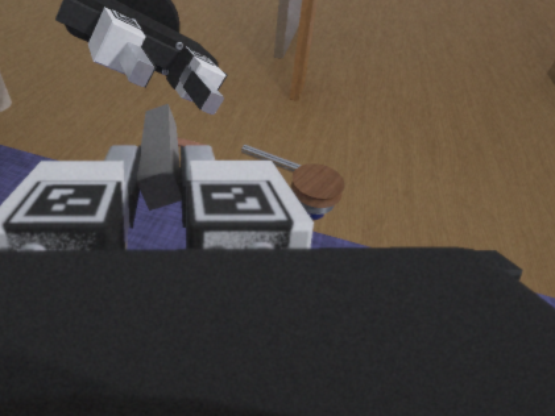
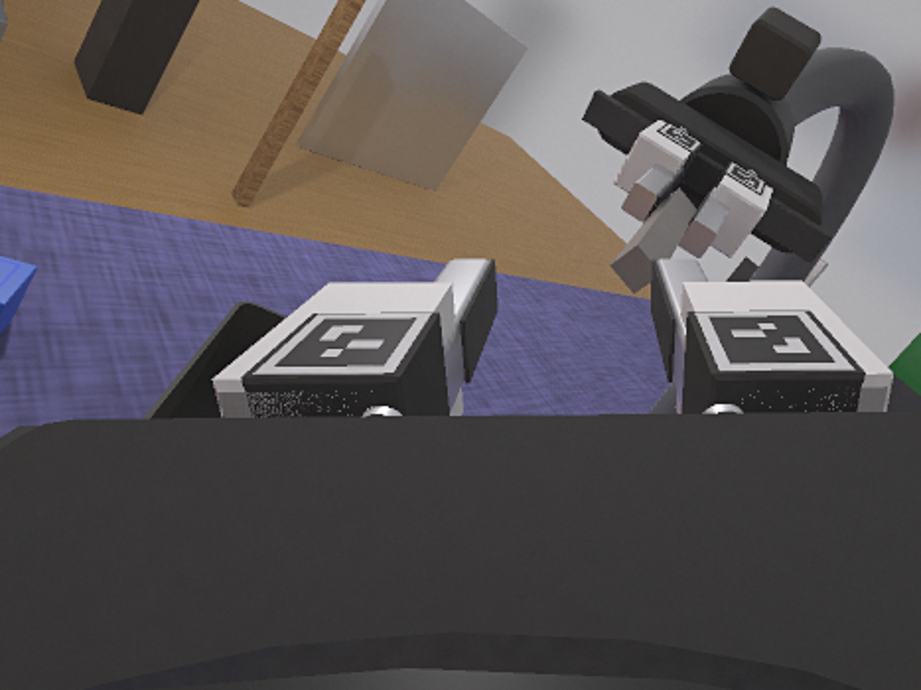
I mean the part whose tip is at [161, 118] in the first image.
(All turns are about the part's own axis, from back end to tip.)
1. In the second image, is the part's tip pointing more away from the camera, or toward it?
Toward

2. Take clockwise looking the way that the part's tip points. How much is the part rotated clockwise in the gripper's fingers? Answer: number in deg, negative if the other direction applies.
-19
